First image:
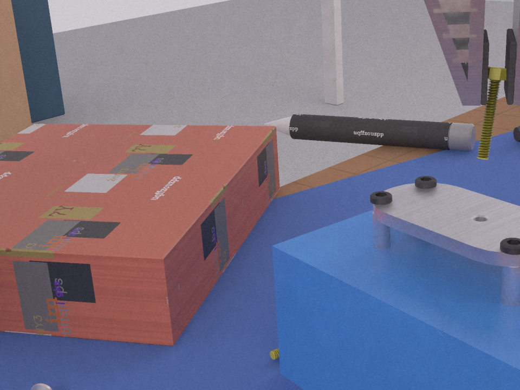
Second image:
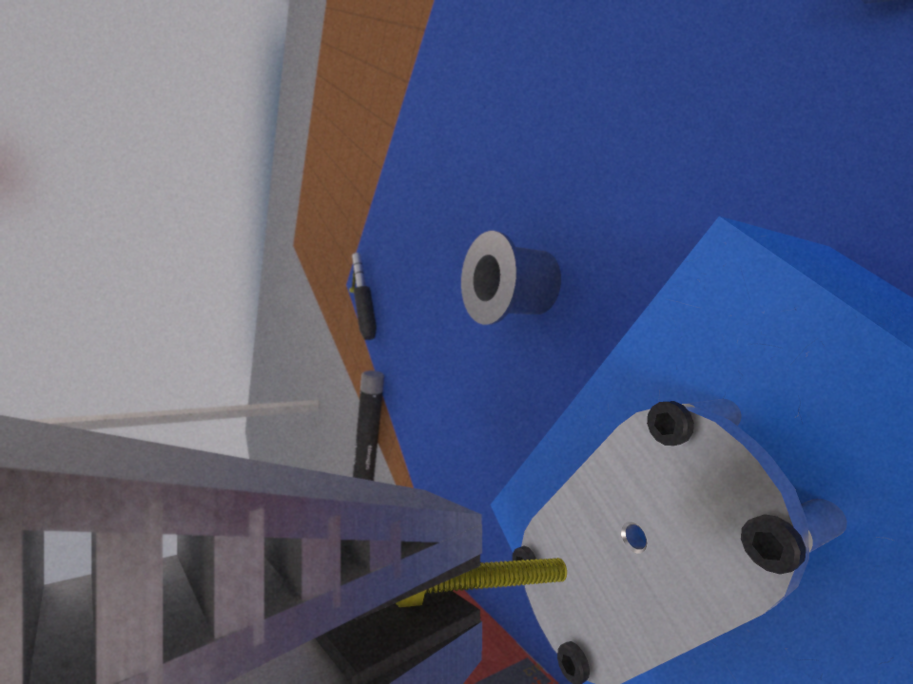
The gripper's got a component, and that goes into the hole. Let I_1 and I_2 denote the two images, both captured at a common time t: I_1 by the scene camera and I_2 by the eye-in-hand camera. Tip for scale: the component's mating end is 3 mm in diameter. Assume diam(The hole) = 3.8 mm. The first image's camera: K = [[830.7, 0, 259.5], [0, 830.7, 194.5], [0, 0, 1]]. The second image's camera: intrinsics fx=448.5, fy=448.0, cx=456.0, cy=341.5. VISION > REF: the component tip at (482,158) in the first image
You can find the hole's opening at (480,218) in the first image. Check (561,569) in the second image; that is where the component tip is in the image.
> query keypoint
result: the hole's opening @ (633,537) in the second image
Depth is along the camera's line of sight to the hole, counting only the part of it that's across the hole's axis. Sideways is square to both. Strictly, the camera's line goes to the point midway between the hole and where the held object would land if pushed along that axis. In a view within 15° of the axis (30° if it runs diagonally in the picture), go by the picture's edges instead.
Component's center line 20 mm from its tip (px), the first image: (495,80)
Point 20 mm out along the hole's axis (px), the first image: (482,146)
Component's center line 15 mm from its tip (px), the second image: (459,577)
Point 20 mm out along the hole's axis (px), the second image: (538,572)
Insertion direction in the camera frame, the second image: [0.85, 0.00, 0.53]
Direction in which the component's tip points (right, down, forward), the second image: [0.91, 0.13, 0.38]
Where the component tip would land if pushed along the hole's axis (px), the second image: (640,540)
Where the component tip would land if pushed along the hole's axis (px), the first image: (480,219)

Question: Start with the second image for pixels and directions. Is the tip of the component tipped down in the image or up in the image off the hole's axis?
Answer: Down

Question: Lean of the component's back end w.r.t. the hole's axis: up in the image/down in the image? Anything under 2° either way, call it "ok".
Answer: Up

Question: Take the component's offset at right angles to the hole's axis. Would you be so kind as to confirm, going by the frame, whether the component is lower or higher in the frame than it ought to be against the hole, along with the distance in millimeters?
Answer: Lower, 0.7 mm

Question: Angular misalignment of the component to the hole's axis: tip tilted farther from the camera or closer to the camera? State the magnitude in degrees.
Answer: Closer, 3°

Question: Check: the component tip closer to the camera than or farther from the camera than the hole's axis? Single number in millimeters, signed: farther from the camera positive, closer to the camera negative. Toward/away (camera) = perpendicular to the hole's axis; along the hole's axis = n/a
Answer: -1.0
